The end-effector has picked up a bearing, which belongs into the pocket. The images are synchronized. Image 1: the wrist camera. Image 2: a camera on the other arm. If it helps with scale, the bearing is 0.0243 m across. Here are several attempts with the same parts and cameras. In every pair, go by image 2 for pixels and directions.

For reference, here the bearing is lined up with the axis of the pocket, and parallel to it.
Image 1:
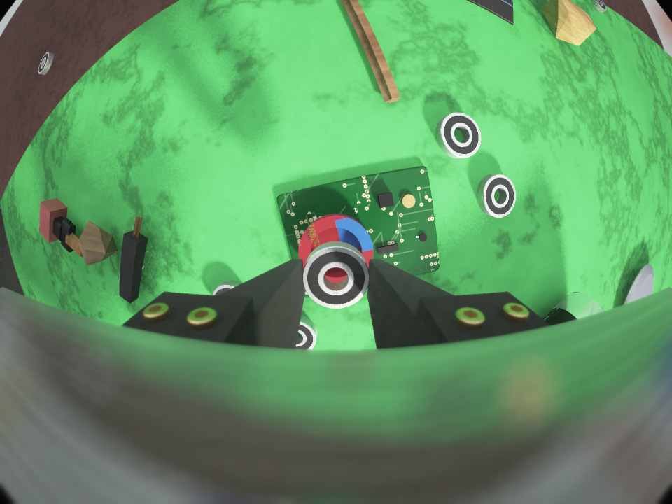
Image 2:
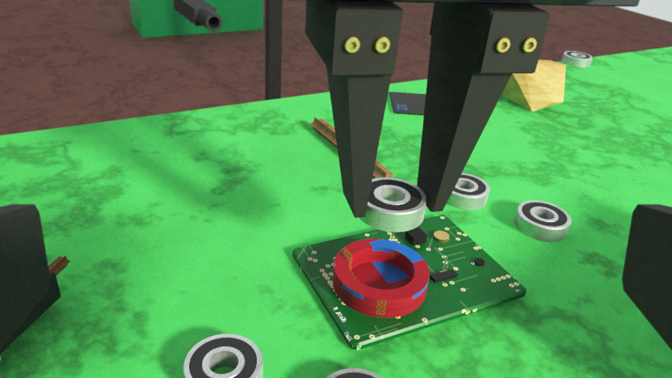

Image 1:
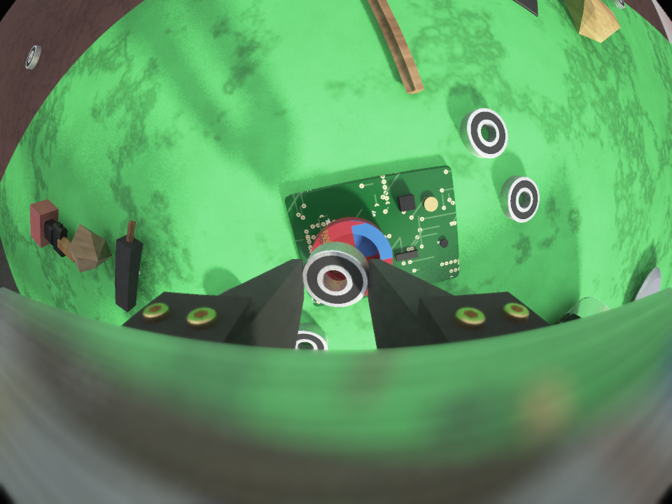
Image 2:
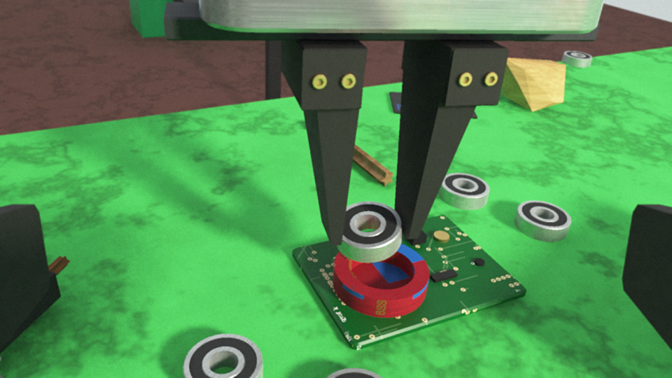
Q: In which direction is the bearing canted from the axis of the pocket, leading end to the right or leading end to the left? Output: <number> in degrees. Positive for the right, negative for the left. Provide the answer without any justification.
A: 6

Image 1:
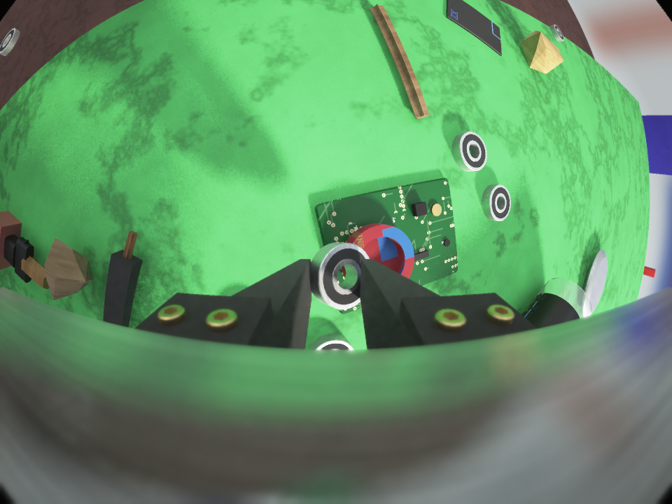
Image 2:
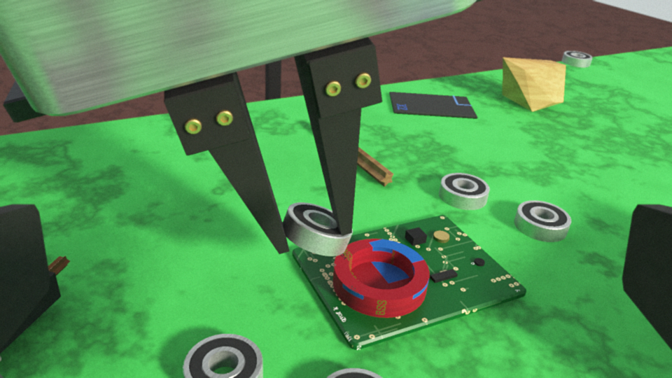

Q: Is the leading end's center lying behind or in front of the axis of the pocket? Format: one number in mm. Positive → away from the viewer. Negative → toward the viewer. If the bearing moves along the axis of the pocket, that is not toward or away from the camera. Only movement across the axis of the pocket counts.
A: -6.8

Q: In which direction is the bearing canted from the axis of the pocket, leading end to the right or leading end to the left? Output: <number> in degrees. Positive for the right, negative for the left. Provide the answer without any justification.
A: -16
